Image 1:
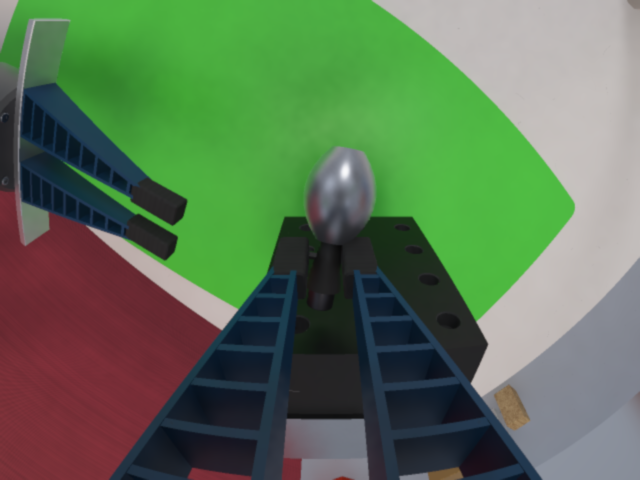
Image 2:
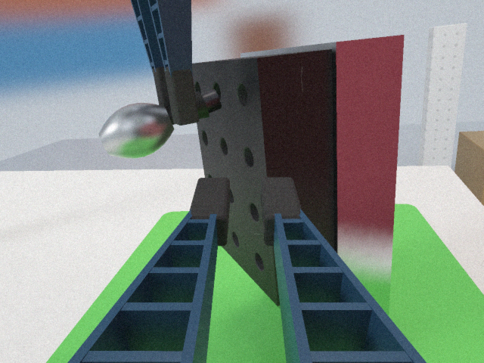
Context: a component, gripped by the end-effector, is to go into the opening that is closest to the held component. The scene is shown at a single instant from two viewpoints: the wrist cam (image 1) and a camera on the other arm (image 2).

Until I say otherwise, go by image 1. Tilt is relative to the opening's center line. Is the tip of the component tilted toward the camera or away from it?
toward

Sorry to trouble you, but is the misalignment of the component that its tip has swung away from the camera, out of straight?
No

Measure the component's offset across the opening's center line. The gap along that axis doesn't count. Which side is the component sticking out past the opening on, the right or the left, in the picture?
right

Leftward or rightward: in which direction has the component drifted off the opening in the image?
Rightward

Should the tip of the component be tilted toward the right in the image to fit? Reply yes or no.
yes

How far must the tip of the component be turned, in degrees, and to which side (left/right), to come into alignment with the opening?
11 degrees, right
